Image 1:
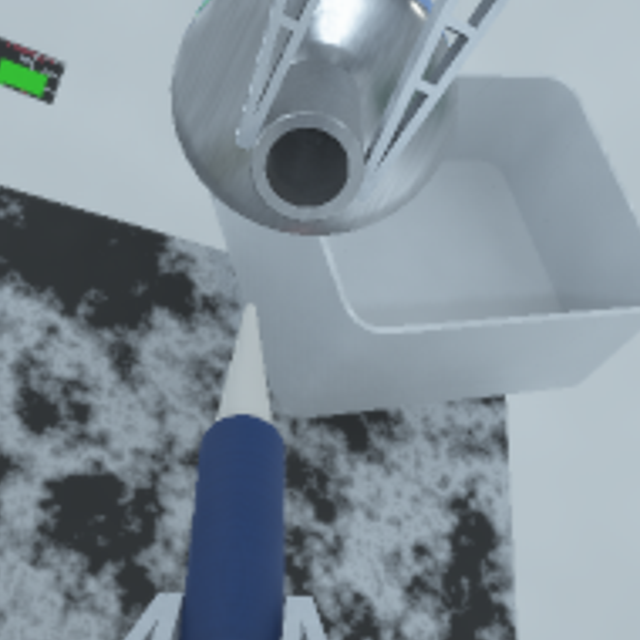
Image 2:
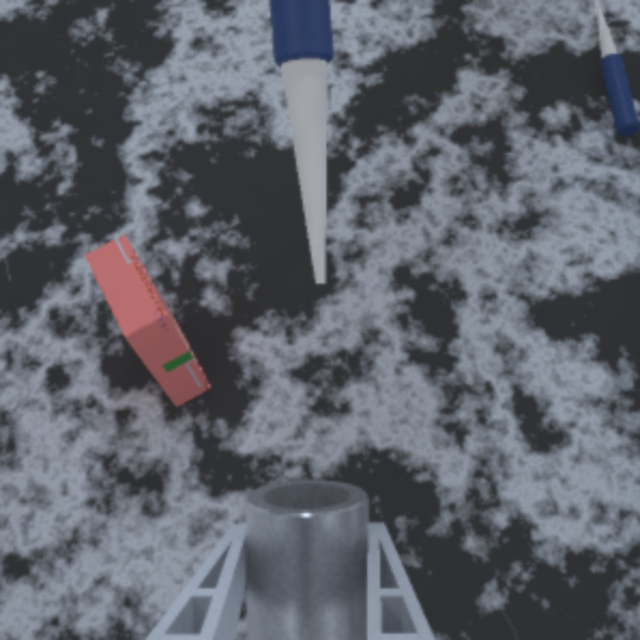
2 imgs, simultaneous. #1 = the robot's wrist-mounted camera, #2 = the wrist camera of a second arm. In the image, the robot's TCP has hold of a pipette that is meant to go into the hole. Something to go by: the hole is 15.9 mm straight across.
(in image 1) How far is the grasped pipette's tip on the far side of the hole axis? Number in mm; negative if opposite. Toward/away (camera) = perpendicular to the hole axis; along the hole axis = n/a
14.2

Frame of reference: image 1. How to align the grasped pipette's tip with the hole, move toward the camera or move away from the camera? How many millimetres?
Toward, 14.2 mm

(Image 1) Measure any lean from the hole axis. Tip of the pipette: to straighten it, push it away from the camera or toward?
Away

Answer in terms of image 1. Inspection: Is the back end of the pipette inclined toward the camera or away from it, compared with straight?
The back end is inclined 4° away from the camera.

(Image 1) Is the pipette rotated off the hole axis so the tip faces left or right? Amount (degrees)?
Left, 3°

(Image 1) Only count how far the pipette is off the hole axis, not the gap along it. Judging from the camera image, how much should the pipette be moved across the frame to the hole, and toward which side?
6.4 mm toward the right

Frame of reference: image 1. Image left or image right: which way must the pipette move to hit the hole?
Image right

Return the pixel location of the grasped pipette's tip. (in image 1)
x=250, y=308

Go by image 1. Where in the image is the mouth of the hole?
x=307, y=167

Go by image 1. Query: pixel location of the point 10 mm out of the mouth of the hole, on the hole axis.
x=305, y=184

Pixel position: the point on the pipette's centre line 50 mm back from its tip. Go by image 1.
x=240, y=476

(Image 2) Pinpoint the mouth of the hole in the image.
x=306, y=495

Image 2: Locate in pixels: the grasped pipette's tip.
x=320, y=283

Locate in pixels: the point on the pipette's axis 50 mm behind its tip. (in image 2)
x=301, y=27

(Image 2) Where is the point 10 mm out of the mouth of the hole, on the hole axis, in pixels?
x=306, y=439

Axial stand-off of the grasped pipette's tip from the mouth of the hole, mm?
37.0 mm

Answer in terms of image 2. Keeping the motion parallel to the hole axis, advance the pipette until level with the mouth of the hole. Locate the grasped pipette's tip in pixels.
x=322, y=473

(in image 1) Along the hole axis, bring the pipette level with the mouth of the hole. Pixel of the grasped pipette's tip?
x=263, y=233

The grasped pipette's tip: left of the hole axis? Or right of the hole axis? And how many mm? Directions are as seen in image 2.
Right, 2.9 mm

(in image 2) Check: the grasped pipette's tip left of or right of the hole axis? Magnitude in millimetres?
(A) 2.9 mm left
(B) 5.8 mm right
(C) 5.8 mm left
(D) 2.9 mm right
D
